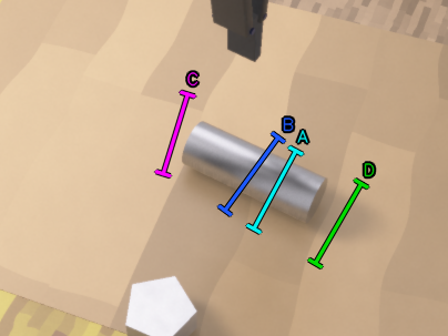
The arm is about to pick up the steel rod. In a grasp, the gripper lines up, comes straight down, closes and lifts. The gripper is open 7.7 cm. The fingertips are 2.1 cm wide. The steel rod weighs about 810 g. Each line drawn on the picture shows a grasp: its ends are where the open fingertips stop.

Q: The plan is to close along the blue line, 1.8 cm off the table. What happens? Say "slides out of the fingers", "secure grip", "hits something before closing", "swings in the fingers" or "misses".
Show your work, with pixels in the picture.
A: Open fingertips: [225, 210] and [278, 137]
Way in: clear.
The fingers overlap it by 1.8 cm from their tips.
Width at the pads: 3.5 cm
Once gripped, the pads press on it head-on.
Weight: about 810 g
Center of mass: [253, 171], 0.0 cm horizontally from the middle of where it's gripped
The pads can hold that.
Answer: secure grip
